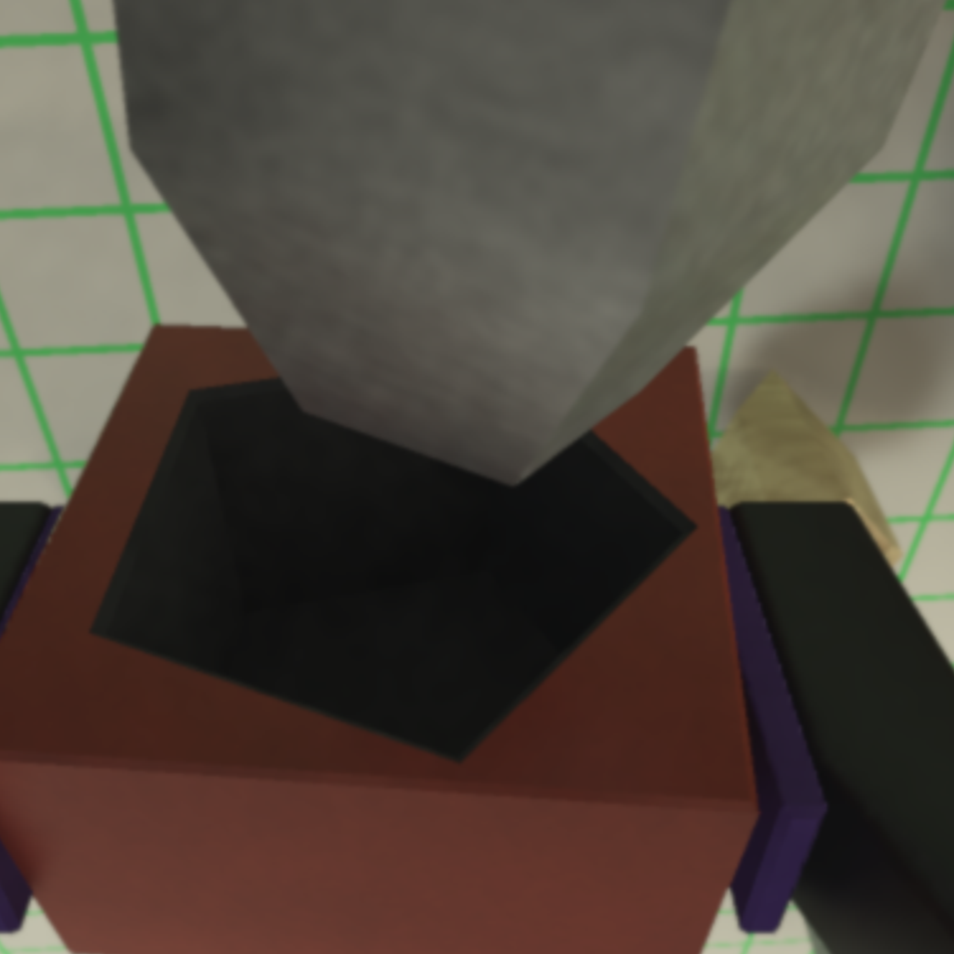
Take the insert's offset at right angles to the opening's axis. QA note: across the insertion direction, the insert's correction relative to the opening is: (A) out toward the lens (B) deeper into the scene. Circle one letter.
B
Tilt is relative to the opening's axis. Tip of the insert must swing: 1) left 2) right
2
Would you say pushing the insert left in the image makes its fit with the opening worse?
No
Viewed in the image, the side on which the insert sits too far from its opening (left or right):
Right
